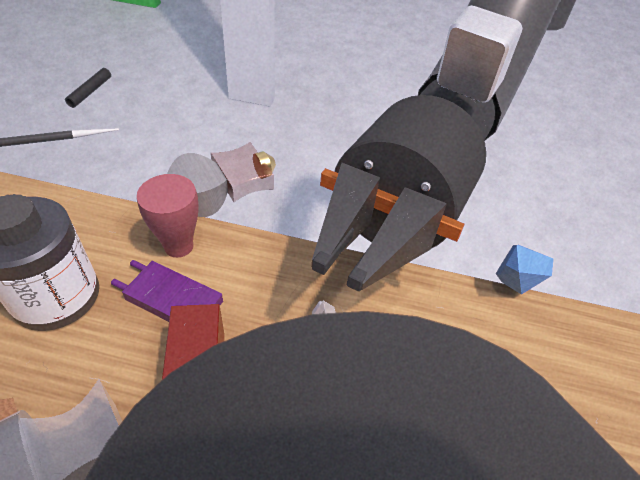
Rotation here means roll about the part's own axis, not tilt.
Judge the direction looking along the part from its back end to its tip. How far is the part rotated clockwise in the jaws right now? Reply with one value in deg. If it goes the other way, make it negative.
31

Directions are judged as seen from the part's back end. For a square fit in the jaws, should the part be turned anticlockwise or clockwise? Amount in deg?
31 degrees anticlockwise

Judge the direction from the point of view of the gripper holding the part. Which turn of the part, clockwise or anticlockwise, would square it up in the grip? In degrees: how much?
31 degrees anticlockwise

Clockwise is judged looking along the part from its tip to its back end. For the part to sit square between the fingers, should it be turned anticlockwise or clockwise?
Clockwise

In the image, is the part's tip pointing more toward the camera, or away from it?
Away
